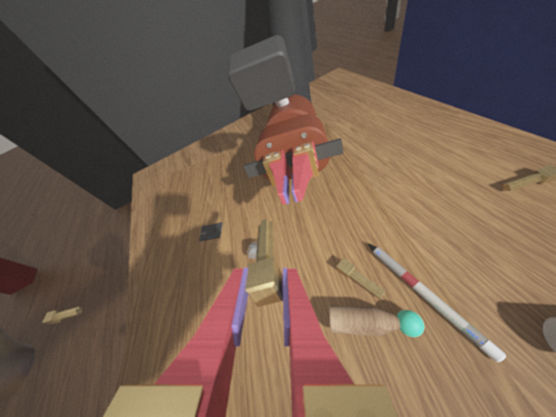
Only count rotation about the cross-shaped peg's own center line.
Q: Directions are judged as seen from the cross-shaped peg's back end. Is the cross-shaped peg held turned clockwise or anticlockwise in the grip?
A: Anticlockwise
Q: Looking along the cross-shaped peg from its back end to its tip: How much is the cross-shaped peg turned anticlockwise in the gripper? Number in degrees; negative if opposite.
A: 19
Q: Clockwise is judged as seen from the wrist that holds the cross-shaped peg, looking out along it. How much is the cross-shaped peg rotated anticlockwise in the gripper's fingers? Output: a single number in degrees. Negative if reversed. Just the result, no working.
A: 19
